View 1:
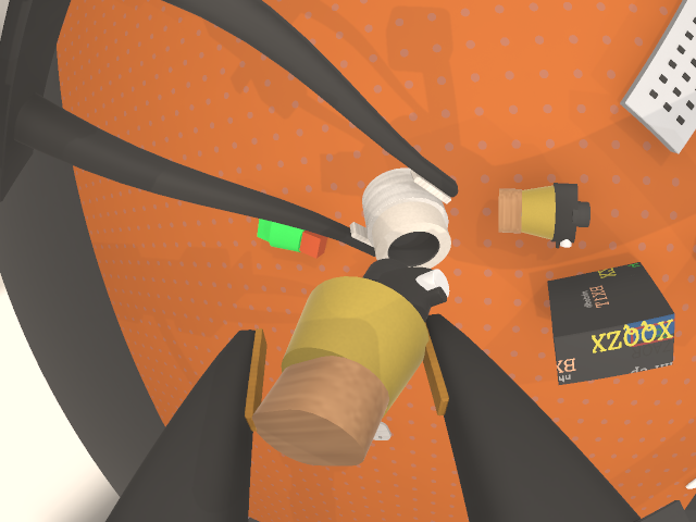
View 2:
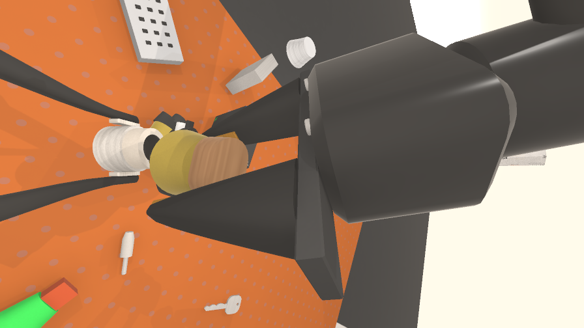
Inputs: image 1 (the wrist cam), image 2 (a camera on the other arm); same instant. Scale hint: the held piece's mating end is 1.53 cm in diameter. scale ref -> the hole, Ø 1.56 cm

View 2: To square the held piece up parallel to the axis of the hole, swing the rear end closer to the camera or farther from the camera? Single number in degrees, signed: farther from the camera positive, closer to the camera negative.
30.9
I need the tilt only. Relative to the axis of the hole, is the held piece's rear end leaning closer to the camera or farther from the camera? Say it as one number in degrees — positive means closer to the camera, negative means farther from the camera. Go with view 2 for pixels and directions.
30.9
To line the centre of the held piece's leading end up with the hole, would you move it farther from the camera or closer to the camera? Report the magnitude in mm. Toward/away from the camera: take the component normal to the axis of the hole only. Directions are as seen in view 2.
Farther, 5.7 mm
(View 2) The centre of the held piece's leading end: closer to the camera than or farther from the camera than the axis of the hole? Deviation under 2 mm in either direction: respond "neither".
Closer
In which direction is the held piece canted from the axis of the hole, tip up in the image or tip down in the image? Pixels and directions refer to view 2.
Up
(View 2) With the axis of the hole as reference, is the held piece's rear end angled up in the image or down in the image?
Down
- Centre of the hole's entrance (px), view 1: (413, 250)
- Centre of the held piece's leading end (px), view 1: (392, 279)
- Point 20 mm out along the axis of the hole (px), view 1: (427, 304)
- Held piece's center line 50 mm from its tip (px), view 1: (316, 418)
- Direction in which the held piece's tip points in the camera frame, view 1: [0.39, -0.54, 0.75]
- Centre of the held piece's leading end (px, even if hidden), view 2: (163, 159)
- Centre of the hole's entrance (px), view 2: (153, 148)
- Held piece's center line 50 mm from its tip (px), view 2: (221, 168)
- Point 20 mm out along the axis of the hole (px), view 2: (187, 148)
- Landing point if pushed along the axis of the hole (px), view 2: (147, 159)
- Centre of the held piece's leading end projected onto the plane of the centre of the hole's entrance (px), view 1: (387, 255)
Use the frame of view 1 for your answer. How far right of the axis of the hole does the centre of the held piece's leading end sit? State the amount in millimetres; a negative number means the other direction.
-8.3
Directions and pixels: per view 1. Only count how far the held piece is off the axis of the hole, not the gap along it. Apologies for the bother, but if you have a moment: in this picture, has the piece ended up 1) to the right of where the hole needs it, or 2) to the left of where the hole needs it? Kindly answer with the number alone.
2
